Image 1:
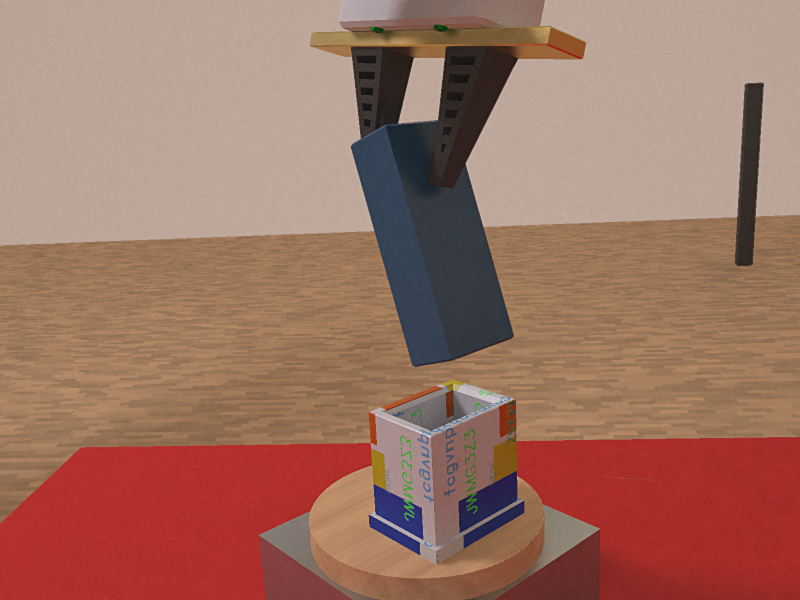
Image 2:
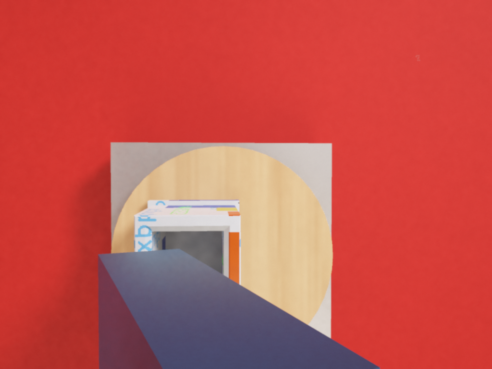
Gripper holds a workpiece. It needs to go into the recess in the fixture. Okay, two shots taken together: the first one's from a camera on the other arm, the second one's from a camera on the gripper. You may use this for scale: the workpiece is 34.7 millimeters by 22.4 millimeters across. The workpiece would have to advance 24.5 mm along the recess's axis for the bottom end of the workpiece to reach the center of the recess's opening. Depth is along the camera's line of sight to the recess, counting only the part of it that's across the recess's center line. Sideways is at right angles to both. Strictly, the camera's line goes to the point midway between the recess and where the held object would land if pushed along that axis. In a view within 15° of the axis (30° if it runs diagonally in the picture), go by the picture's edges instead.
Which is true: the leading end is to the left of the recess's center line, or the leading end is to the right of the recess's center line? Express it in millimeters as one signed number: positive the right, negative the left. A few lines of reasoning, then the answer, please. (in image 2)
Leading end at [139, 312], recess at [187, 286]
Gap along the axis ≈ 24.5 mm
Pushed straight in, it lands at [152, 289]
Its miss has a component of 32.2 px to the left
Scale that way ≈ 2.99 px/mm
Offset = 32.2 / 2.99 = 10.8 mm
Answer: -10.8

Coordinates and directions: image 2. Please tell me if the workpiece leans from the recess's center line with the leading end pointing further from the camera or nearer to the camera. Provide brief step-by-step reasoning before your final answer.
Leading end at [139, 312]
30 mm back along its center line: [164, 351]
If it were straight, that would be at [116, 355]
The difference has a component of 16.8 px nearer to the camera
At about 4.61 px/mm, that's 16.8 / 4.61 = 3.6 mm
Its rear end leans asin(3.6 / 30) = 7° that way, so its leading end points further from the camera
Answer: further

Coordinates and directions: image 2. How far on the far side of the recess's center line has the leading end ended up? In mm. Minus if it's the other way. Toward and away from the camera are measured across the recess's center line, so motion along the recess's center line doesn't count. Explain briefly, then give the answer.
Image 2: leading end at [139, 312], recess at [187, 286]
Image 1: leading end at [464, 352], recess at [442, 405]
Let g be the gap along the axis, d the offset away from image 2's camera, and s the offset to the right in image 2
s ≈ -10.8 mm
In image 2 it looks 9.8 mm out along the axis: 0.25 g + 0.96 d + 0.13 s = 9.8
In image 1 it looks 19.7 mm out along the axis: 0.92 g + 0.15 d + 0.35 s = 19.7
Solving: g = 24.7 mm, d = 5.2 mm
Answer: +5.2
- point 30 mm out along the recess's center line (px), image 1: [439, 333]
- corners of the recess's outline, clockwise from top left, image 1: [388, 411], [453, 385], [496, 399], [431, 427]
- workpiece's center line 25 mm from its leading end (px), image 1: [446, 289]
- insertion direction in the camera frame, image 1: [0.05, 0.97, 0.25]
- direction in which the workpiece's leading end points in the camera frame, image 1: [0.27, 0.96, 0.00]
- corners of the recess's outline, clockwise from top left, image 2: [150, 232], [224, 231], [224, 339], [151, 341]
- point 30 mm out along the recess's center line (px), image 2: [181, 314]
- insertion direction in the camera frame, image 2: [-0.07, -0.03, 1.00]
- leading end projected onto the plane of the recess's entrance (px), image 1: [466, 412]
